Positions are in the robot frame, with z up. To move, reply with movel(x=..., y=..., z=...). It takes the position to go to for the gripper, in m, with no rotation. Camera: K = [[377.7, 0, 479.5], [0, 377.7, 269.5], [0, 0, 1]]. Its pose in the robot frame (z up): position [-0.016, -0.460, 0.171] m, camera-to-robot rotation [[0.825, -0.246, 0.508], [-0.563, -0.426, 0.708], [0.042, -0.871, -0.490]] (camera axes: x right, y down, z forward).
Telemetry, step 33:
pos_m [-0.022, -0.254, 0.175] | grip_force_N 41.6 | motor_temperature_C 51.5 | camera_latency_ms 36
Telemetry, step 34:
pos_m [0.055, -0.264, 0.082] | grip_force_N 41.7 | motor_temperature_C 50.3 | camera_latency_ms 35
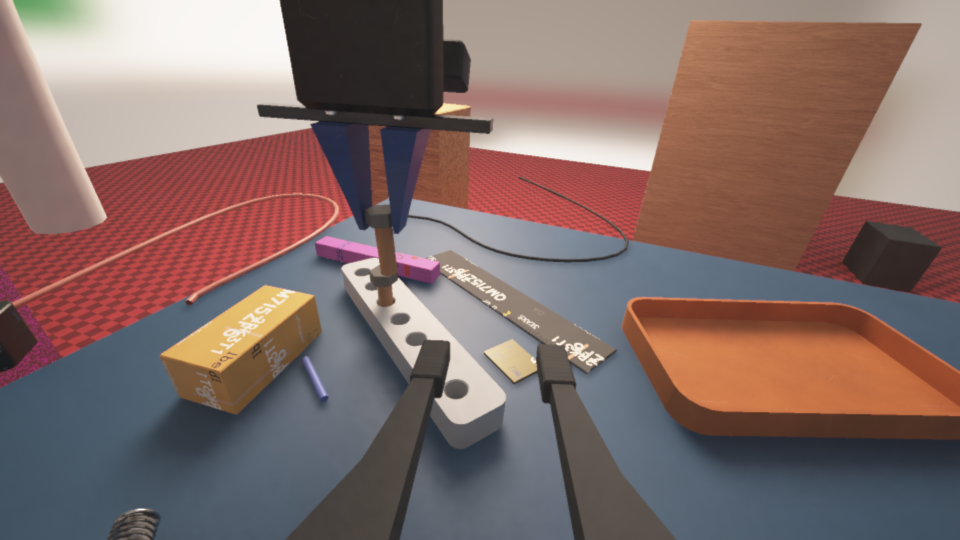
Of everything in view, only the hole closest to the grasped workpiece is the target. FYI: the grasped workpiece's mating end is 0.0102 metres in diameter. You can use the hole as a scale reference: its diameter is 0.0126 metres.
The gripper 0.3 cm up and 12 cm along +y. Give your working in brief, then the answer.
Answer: Now at [0.055, -0.264, 0.082]
Move by [0.000, 0.120, 0.003]
x: 0.055 + 0.000 = 0.055
y: -0.264 + 0.120 = -0.144
z: 0.082 + 0.003 = 0.085
Final answer: movel(x=0.055, y=-0.144, z=0.085)
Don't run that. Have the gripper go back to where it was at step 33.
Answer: movel(x=-0.022, y=-0.254, z=0.175)
